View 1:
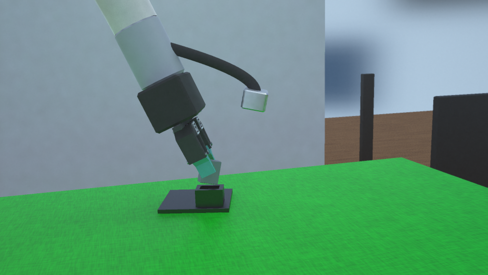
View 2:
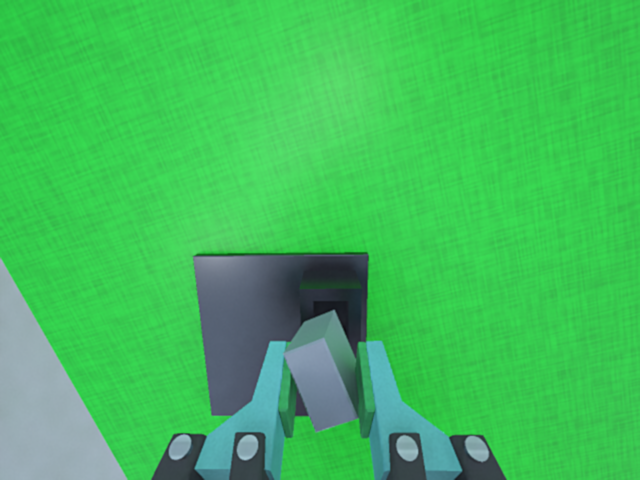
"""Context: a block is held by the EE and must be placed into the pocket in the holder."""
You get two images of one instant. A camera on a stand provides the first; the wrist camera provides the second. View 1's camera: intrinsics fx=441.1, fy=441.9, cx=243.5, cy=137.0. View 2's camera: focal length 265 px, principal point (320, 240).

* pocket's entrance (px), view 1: (209, 187)
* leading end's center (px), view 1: (207, 182)
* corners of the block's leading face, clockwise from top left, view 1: (197, 180), (214, 182), (217, 184), (200, 182)
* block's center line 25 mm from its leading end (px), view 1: (210, 163)
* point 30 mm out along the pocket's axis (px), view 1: (208, 164)
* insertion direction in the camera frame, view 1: [0.03, 0.98, 0.18]
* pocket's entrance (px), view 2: (330, 329)
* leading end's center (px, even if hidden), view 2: (331, 343)
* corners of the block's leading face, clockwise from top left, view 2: (306, 322), (333, 311), (357, 365), (329, 375)
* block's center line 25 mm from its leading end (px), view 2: (322, 377)
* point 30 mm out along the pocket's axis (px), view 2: (333, 383)
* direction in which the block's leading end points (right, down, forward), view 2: [0.16, -0.01, 0.99]
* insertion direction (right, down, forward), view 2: [0.02, -0.21, 0.98]
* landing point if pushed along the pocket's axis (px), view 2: (331, 335)
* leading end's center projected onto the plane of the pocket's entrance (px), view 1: (207, 187)
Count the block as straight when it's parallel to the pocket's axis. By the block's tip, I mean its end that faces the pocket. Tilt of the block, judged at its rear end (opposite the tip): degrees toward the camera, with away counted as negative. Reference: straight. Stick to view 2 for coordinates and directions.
12°
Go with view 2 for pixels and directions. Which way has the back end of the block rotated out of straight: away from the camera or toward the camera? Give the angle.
Toward the camera, 12°
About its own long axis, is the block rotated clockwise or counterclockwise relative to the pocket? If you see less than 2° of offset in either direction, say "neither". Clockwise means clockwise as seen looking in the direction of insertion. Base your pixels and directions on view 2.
counterclockwise
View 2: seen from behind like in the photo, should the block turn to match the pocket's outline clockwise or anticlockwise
clockwise
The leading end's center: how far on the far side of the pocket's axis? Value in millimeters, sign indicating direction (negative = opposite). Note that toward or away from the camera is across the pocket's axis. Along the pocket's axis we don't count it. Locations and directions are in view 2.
2.6
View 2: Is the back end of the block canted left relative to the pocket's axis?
yes
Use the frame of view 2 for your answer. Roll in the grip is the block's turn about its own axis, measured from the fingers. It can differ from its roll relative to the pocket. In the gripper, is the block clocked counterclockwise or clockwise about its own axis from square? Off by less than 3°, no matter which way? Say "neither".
counterclockwise
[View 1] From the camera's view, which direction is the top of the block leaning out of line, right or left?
Right
